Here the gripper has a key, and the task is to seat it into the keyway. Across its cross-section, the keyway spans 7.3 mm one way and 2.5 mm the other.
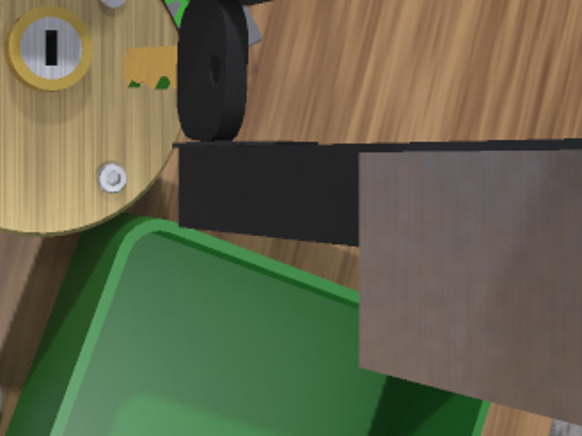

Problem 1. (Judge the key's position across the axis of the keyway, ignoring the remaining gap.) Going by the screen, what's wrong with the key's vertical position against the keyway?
It's low
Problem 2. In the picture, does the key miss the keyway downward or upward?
It misses downward in the picture.
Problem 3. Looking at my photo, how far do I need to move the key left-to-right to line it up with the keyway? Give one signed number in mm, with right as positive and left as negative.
-5.2 mm
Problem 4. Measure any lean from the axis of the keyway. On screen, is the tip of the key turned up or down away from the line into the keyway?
up
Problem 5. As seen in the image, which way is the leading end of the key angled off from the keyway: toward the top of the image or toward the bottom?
top
